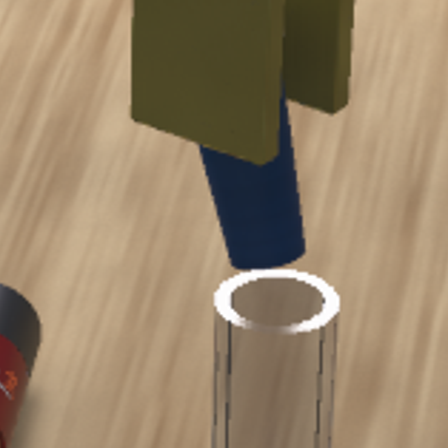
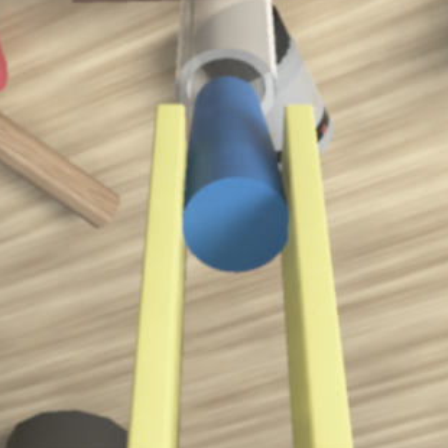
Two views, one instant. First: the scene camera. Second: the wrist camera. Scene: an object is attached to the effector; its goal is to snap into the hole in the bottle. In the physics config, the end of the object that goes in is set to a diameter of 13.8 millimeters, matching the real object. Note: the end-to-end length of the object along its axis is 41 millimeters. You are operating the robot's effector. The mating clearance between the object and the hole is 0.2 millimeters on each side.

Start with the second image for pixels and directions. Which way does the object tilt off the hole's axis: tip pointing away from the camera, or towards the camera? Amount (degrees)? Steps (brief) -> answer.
Tip at (226, 106)
30 mm back along its center line: (233, 188)
If it were straight, that would be at (227, 233)
The difference has a component of 39.8 px towards the camera
At about 4.9 px/mm, that's 39.8 / 4.9 = 8.1 mm
Its tail end leans asin(8.1 / 30) = 16° that way, so its tip points away from the camera
Answer: 16° away
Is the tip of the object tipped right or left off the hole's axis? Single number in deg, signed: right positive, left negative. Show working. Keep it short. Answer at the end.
Tip at (226, 106)
30 mm back along its center line: (233, 188)
If it were straight, that would be at (227, 233)
The difference has a component of 6.0 px right
At about 6.86 px/mm, that's 6.0 / 6.86 = 0.9 mm
Its tail end leans asin(0.9 / 30) = 2° that way, so its tip points left
Answer: -2
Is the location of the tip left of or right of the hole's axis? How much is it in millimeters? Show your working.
Tip at (226, 106), hole at (226, 89)
Gap along the axis ≈ 7.2 mm
Pushed straight in, it lands at (226, 81)
Its miss has a component of 0.1 px right
Scale that way ≈ 5.59 px/mm
Offset = 0.1 / 5.59 = 0.0 mm
Answer: 0.0 mm
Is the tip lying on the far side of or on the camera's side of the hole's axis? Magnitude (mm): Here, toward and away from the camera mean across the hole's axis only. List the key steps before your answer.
The second image: tip at (226, 106), hole at (226, 89)
The first image: tip at (268, 255), hole at (277, 300)
Let g be the gap along the axis, d the offset away from the second image's camera, and s the offset to the right in the second image
s ≈ 0.0 mm
In the second image it looks 2.9 mm out along the axis: 0.61 g + 0.79 d = 2.9
In the first image it looks 6.6 mm out along the axis: 0.85 g - 0.28 d + 0.45 s = 6.6
Solving: g = 7.2 mm, d = -1.9 mm
Answer: 1.9 mm to the camera's side
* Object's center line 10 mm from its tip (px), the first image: (255, 193)
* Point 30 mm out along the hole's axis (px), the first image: (283, 124)
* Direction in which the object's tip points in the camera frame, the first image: [0.23, 0.90, 0.37]
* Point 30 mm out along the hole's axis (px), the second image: (227, 207)
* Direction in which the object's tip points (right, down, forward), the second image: [-0.03, -0.39, 0.92]
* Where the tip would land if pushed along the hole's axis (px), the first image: (266, 297)
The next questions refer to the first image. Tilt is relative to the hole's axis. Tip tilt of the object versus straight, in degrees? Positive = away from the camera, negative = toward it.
-10°
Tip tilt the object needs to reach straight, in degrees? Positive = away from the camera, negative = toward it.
+10°
